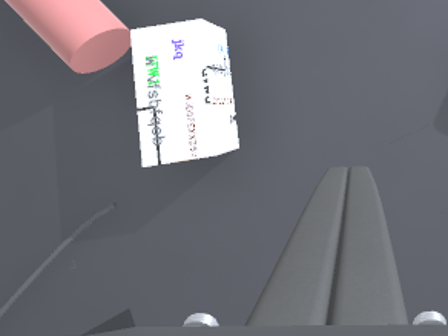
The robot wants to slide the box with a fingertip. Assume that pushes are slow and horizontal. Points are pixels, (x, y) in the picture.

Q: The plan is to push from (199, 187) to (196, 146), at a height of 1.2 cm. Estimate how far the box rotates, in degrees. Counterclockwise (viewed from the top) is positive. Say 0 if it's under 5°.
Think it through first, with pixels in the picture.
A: In the picture, it goes mostly up.
The center of mass is at (187, 92). Projected to the push's height, it's at (192, 92).
The push's line passes through the center of mass.
Pushing up, through the center of mass, slides it with almost no turn.
Answer: 0
